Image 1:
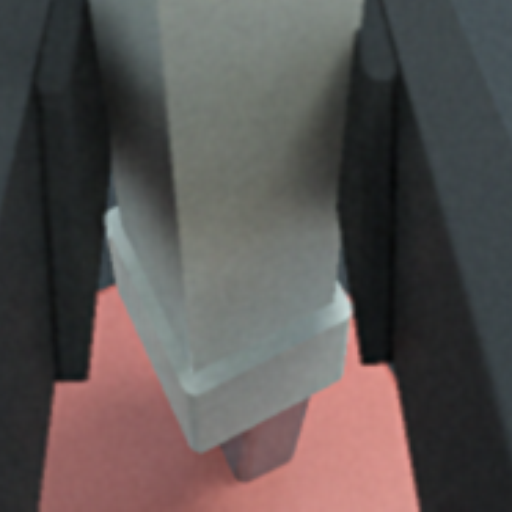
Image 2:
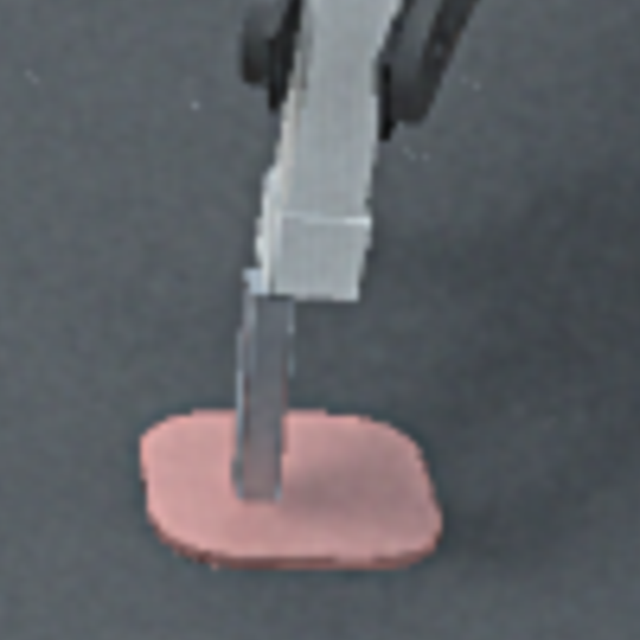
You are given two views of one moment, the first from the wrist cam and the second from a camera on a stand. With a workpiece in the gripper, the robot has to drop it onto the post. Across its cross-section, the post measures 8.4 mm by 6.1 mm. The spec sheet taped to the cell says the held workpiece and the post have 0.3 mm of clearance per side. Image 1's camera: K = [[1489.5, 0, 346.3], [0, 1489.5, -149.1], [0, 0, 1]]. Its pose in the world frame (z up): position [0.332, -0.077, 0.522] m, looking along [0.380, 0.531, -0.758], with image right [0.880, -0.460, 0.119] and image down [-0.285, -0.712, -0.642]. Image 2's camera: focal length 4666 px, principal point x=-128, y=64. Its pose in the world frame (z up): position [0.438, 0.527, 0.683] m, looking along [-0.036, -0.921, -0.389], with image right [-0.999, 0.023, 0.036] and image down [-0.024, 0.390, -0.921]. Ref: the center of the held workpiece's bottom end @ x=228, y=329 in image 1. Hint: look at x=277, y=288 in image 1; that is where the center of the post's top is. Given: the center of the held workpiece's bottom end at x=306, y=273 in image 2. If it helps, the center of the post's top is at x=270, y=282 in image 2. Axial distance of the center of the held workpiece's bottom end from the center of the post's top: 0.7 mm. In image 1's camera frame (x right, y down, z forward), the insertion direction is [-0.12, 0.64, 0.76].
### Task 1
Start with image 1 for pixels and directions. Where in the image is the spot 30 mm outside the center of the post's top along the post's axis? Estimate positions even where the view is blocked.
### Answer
x=319, y=83
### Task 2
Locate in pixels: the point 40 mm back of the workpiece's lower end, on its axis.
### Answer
x=216, y=38
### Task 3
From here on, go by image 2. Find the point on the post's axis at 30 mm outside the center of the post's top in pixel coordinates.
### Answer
x=286, y=77
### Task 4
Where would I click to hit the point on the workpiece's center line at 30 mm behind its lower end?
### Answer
x=339, y=72
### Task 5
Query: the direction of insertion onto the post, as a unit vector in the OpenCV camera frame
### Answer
[-0.04, 0.92, 0.39]
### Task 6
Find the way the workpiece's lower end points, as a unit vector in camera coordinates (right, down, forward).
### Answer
[-0.11, 0.91, 0.41]
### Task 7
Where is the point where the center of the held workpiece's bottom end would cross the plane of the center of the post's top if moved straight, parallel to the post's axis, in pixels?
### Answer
x=305, y=278
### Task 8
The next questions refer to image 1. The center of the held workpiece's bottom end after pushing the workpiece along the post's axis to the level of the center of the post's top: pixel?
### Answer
x=228, y=333
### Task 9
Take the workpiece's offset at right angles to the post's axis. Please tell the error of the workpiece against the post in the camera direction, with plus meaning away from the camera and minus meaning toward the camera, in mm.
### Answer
-4.1 mm
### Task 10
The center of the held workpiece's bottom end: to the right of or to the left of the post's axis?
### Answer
Left
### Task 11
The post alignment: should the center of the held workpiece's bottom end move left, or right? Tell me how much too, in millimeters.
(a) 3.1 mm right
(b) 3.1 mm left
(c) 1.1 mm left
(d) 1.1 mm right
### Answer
a
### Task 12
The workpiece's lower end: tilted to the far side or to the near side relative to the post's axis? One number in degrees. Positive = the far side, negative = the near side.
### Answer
+1
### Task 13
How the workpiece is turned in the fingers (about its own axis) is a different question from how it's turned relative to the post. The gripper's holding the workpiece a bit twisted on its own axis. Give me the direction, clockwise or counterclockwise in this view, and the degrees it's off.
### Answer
Counterclockwise, 24°
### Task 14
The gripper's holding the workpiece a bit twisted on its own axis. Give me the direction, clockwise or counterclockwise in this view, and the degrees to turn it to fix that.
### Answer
Clockwise, 24°
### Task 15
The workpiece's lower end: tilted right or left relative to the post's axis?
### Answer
Right
